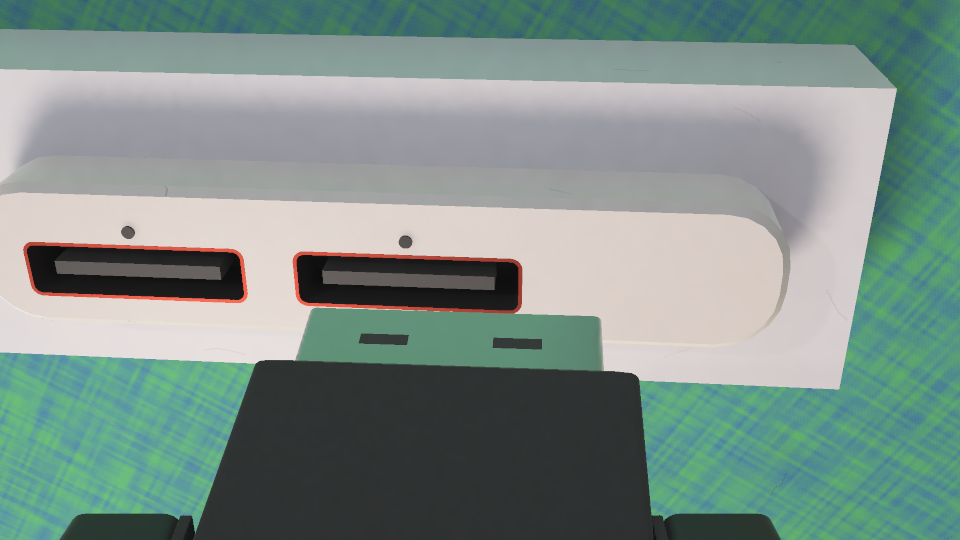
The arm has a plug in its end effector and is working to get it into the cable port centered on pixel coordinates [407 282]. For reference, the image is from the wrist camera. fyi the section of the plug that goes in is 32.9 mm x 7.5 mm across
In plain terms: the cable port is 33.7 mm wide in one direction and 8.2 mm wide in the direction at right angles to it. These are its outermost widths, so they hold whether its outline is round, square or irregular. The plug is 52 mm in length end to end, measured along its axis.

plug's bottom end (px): (455, 335)
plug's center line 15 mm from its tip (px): (443, 431)
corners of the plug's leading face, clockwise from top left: (309, 306), (602, 314), (598, 364), (316, 355)
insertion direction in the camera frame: [0.09, -0.45, 0.89]
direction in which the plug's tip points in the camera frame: [0.07, -0.60, 0.79]
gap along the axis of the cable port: 35.1 mm
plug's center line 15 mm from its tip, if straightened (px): (440, 411)
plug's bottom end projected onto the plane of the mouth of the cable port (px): (480, 212)
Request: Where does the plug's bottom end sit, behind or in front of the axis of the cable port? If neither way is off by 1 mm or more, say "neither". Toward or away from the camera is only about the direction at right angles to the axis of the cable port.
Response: in front
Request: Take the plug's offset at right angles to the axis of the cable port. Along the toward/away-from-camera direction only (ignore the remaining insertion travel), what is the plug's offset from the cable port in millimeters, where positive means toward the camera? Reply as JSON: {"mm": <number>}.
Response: {"mm": 14.3}
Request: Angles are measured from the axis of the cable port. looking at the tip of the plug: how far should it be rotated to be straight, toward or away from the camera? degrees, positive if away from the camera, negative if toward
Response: +10°
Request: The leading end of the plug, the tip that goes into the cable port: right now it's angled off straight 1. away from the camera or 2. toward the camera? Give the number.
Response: 2
